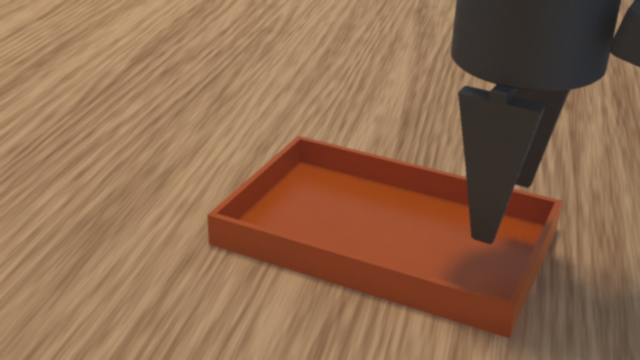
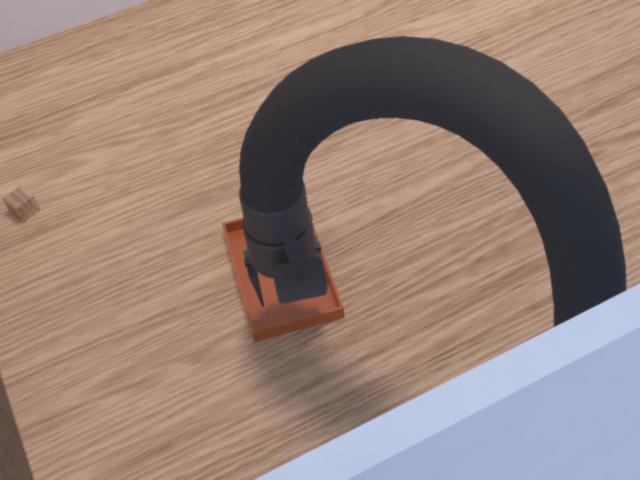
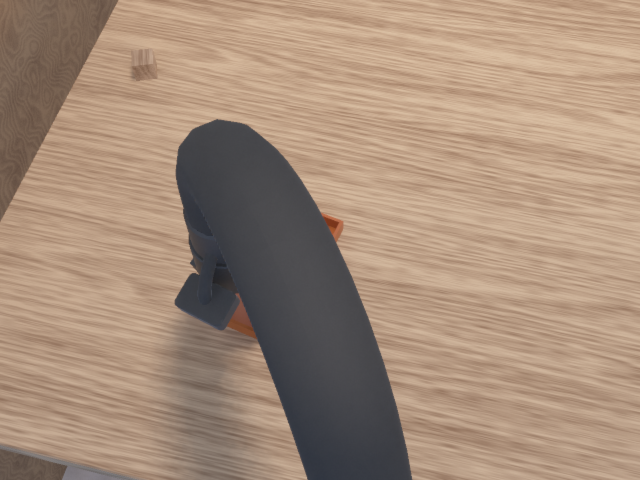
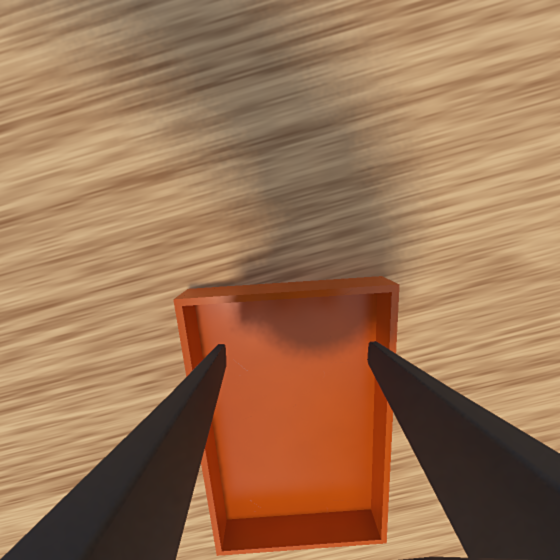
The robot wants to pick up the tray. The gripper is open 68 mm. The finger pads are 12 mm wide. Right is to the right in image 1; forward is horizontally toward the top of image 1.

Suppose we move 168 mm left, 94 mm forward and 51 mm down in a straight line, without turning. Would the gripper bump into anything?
Yes
